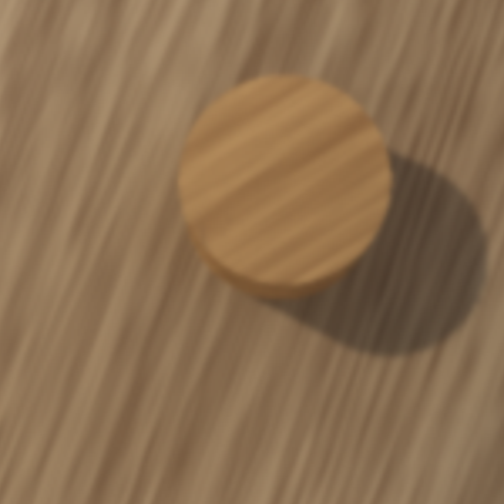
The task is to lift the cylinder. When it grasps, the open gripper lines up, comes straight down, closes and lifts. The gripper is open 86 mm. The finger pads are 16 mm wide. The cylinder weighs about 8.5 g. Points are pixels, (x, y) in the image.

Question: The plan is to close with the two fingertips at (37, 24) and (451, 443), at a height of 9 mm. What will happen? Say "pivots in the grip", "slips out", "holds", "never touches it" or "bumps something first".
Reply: holds
